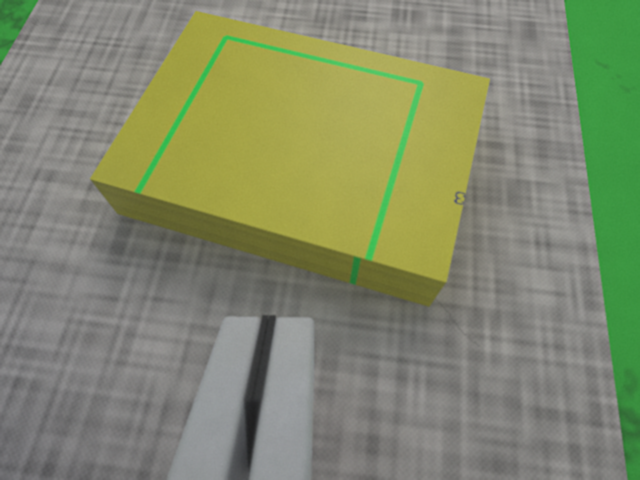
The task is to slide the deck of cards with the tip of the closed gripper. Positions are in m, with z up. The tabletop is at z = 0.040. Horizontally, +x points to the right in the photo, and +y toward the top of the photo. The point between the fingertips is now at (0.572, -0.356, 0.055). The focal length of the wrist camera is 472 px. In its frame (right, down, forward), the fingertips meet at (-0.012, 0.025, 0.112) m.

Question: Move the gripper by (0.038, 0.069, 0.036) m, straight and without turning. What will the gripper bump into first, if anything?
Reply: Nothing

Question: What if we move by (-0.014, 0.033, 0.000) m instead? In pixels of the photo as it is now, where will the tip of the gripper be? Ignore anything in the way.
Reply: (222, 225)

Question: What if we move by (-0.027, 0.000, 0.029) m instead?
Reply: (109, 309)

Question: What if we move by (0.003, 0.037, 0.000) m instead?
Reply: (287, 210)

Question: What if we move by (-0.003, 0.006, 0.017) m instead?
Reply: (248, 301)

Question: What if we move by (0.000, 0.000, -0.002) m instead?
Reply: (272, 349)

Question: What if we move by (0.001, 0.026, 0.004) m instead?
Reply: (278, 240)
